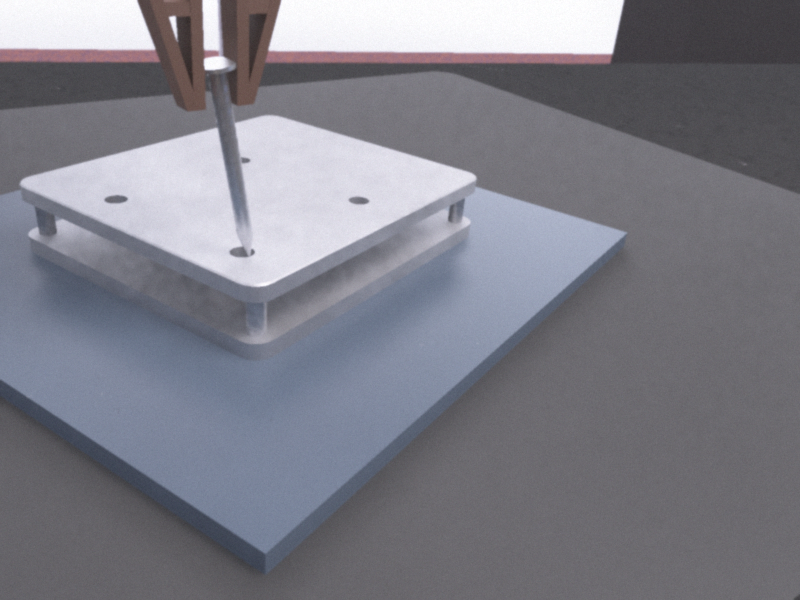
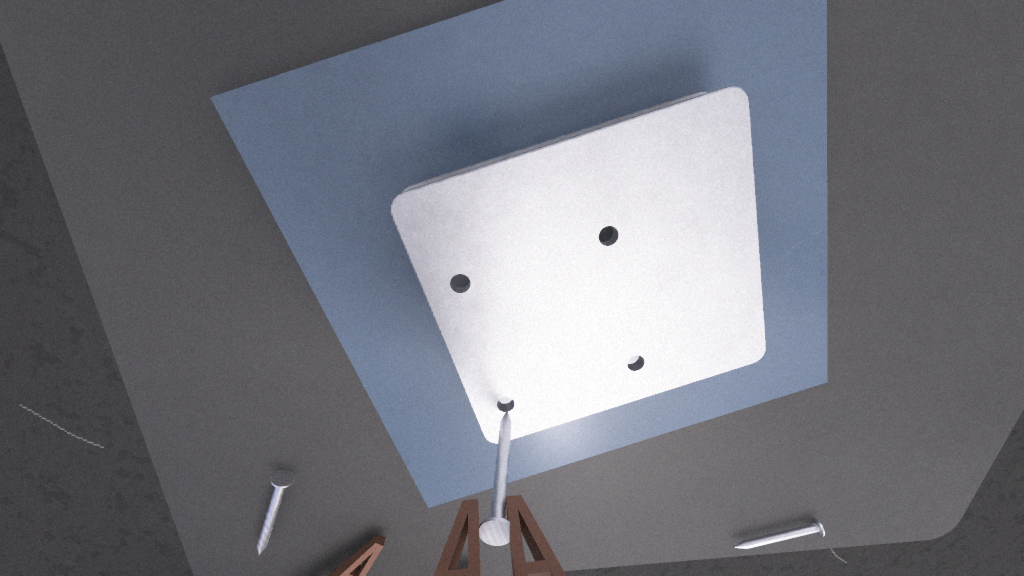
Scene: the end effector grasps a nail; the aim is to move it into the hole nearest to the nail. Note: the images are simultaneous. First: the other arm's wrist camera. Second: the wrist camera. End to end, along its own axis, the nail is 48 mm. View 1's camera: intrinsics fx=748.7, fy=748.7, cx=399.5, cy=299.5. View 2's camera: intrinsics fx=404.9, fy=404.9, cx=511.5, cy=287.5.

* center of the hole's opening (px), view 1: (242,252)
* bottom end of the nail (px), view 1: (249,255)
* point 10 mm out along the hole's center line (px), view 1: (241,215)
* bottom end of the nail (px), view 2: (506,411)
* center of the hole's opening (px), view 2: (505,404)
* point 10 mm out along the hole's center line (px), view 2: (508,423)
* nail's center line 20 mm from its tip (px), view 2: (503,451)
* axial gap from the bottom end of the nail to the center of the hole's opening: 0.2 mm
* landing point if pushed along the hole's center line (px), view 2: (506,411)
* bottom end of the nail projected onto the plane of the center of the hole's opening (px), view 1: (249,256)

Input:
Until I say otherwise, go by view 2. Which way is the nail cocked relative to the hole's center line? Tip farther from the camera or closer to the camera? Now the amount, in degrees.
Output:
1.1° farther

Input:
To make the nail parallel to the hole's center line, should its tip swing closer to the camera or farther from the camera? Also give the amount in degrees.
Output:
1.1° closer

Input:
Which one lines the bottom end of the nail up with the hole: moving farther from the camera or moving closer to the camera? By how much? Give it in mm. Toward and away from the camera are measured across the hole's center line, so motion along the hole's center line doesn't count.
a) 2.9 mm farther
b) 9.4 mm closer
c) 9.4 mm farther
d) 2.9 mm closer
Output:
d

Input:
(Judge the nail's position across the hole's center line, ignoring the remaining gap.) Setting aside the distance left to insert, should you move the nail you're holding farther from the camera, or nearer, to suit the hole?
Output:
Nearer

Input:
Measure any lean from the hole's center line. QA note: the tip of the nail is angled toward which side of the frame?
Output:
Right

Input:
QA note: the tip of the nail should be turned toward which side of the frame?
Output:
Left

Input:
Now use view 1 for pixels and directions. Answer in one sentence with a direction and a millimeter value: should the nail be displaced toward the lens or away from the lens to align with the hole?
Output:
It should be displaced 2.4 mm away from the lens.
